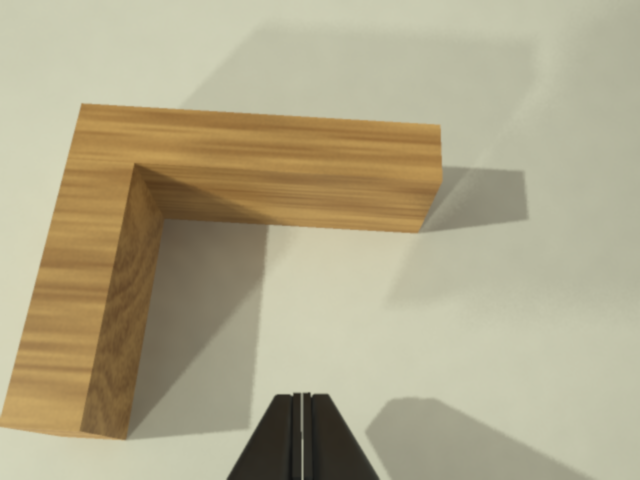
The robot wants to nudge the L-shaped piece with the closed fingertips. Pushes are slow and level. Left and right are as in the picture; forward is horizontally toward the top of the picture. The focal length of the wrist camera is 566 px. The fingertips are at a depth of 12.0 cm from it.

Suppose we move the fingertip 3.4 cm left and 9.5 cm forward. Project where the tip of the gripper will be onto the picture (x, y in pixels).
(183, 51)

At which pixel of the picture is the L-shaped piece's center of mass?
(199, 222)

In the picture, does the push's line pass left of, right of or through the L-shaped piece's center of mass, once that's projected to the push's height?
Right of it

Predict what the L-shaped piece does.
It slides, and turns counterclockwise by about 25° (seen from above).

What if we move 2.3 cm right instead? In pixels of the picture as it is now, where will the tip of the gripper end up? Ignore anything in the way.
(411, 411)

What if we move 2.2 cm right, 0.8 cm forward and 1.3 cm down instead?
(393, 384)
